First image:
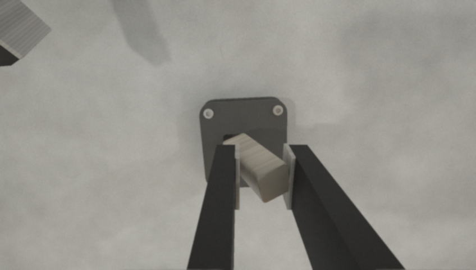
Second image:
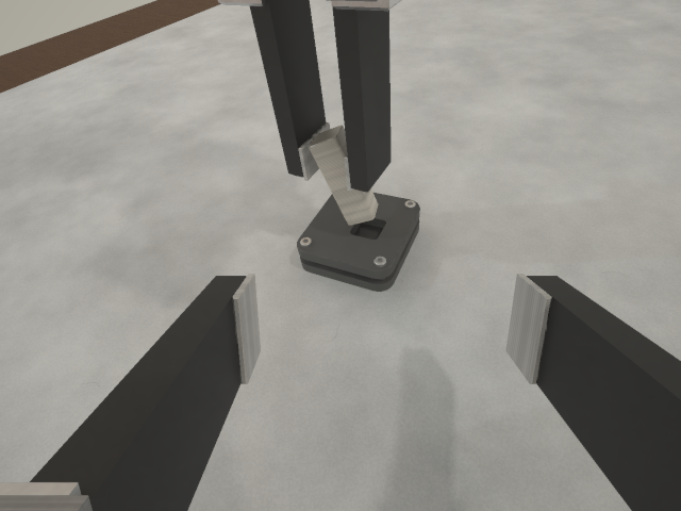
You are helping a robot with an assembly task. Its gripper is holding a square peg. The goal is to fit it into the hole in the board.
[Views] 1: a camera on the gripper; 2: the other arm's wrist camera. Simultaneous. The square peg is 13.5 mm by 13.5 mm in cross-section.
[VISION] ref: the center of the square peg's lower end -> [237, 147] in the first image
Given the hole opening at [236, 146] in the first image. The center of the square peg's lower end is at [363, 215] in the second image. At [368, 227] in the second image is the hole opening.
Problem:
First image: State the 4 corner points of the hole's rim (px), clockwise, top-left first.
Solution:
[222, 134], [248, 133], [249, 157], [224, 158]

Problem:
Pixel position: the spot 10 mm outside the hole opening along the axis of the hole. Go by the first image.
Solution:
[236, 152]

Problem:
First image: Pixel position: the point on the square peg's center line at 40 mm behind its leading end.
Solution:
[274, 182]

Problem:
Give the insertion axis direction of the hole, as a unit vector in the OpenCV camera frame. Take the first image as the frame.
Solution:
[0.00, -0.30, 0.95]

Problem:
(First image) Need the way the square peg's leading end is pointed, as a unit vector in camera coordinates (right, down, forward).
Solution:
[-0.36, -0.28, 0.89]

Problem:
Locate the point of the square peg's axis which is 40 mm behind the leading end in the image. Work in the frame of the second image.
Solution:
[326, 137]

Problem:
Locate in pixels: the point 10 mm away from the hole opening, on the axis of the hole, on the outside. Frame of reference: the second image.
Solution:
[366, 211]

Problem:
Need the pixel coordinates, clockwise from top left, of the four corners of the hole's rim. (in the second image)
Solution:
[360, 215], [387, 221], [376, 240], [348, 233]

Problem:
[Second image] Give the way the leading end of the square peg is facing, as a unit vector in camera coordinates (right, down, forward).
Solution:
[0.41, 0.74, 0.53]

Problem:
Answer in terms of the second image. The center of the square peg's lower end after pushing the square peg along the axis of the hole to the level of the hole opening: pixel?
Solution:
[364, 230]

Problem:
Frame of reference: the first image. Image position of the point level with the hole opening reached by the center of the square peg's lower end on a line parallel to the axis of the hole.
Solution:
[237, 142]

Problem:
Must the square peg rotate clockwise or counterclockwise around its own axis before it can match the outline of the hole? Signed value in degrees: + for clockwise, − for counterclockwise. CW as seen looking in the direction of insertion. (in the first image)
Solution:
14

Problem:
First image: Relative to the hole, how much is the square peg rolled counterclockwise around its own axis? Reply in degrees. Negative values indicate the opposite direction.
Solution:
14

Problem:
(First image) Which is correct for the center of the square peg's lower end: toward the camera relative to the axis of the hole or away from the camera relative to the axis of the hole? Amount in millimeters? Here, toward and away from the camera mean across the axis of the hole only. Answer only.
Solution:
Toward, 2.5 mm

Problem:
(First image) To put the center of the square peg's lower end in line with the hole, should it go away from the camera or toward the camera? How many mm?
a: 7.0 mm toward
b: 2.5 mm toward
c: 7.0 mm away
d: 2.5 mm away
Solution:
d

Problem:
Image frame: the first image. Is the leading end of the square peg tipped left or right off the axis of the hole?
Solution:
Left

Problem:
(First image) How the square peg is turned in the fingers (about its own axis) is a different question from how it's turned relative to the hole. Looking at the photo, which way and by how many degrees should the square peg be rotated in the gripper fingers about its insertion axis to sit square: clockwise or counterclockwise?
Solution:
clockwise, 17°

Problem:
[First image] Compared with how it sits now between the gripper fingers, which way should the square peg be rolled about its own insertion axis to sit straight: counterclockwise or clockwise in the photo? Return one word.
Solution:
clockwise
